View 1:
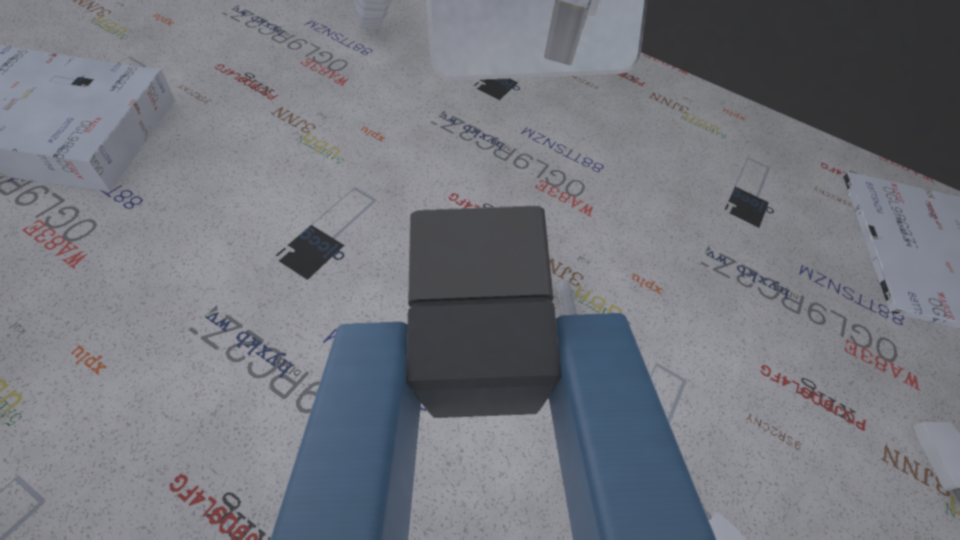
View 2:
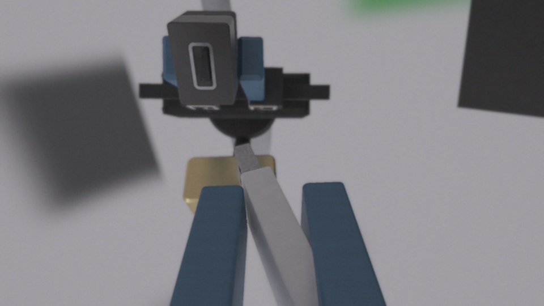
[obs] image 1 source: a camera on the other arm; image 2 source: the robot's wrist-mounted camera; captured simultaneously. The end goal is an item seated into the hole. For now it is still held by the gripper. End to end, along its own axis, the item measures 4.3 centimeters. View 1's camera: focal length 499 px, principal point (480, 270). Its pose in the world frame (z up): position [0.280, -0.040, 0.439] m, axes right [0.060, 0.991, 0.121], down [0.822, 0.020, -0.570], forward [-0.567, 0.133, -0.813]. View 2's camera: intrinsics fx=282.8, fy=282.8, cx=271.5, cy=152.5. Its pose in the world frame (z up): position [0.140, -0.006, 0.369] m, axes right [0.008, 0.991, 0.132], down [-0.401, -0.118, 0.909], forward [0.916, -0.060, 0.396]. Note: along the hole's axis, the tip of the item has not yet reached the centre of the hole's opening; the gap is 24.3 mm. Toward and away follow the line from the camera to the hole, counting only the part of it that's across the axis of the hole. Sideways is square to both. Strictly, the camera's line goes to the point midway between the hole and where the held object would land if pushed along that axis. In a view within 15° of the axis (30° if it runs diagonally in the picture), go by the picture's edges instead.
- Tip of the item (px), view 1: (563, 36)
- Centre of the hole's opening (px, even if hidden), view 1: (478, 248)
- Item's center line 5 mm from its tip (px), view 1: (572, 8)
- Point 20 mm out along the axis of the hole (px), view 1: (474, 145)
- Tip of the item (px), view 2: (242, 159)
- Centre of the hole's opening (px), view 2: (202, 67)
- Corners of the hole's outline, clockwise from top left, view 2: (191, 45), (209, 46), (213, 86), (197, 86)
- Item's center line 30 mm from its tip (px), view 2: (283, 256)
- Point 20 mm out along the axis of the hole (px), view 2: (188, 91)
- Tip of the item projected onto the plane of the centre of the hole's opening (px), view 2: (247, 119)
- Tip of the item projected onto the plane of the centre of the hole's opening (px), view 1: (583, 178)
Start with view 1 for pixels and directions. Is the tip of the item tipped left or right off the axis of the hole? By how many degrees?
Left, 21°
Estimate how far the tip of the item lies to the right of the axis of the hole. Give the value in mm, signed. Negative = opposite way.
15.3
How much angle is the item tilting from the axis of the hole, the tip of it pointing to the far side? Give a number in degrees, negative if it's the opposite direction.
8
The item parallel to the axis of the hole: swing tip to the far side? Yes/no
No
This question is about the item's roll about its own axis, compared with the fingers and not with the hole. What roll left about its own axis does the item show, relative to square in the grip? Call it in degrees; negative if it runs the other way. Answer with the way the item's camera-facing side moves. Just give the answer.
2
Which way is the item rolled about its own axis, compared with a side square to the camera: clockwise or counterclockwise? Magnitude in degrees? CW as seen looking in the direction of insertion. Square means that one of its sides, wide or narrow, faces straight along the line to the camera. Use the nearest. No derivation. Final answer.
Clockwise, 3°
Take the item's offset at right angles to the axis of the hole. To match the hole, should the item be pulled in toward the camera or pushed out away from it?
Pushed out
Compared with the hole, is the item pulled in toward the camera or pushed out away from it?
Pulled in
